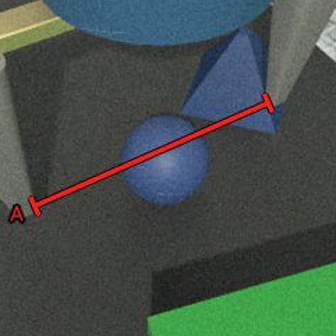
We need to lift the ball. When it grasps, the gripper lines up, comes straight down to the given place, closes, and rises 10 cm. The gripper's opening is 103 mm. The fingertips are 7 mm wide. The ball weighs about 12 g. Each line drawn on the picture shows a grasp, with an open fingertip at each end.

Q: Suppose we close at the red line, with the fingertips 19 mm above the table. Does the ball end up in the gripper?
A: Yes
